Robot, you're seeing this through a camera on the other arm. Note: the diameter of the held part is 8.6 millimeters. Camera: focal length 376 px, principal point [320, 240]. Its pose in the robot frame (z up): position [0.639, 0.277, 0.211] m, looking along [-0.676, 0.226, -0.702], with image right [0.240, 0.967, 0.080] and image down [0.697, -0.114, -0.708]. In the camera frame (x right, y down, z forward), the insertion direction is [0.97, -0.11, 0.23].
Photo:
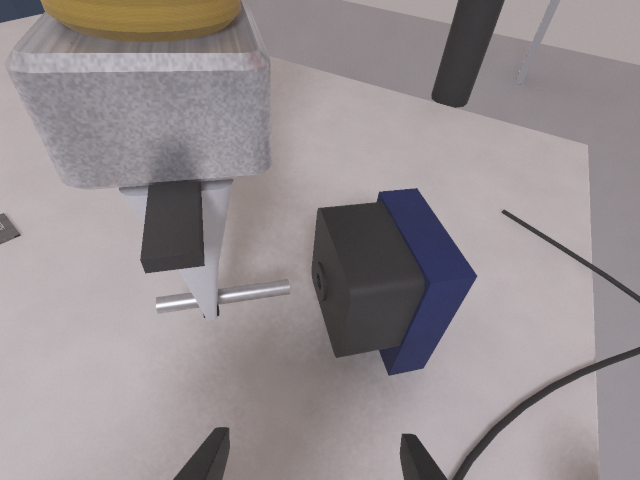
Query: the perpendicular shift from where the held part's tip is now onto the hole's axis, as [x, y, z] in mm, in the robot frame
[-0.3, 0.0, 0.0]
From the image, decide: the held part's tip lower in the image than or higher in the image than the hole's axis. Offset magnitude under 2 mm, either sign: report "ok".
ok
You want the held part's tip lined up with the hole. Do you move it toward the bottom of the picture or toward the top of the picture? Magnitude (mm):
up, 0.2 mm
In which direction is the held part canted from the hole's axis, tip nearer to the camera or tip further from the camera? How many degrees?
0 deg
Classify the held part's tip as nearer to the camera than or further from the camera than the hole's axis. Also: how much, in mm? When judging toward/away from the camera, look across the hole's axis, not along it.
Can't tell exactly from this view: somewhere between 3.0 mm nearer and 8.0 mm further. I'd look again from closer, or from another side.
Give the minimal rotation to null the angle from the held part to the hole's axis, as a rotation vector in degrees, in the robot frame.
[0, 0, 0]
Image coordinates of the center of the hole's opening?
[318, 281]
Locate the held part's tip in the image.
[288, 286]
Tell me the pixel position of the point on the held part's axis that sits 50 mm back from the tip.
[193, 300]
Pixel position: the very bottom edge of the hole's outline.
[319, 289]
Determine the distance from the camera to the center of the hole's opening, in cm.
21.1 cm
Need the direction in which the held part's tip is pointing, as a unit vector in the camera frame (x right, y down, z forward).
[0.97, -0.11, 0.23]
